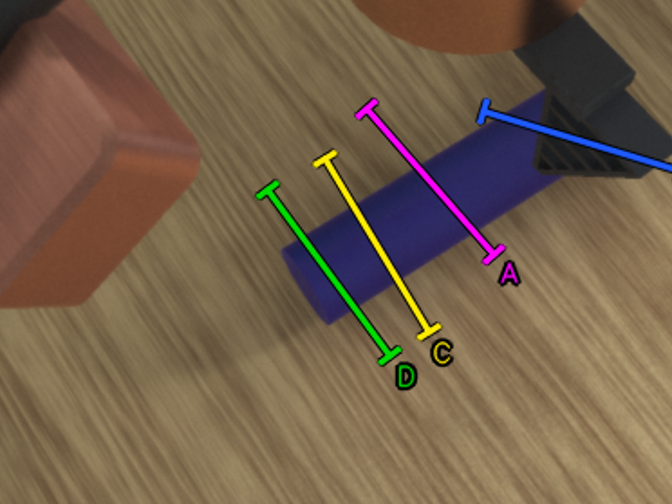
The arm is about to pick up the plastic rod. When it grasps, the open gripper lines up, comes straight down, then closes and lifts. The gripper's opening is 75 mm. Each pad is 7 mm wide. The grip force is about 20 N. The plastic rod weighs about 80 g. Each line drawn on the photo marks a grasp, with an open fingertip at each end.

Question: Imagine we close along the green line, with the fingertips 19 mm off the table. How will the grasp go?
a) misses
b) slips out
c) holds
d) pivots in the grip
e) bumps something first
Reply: c
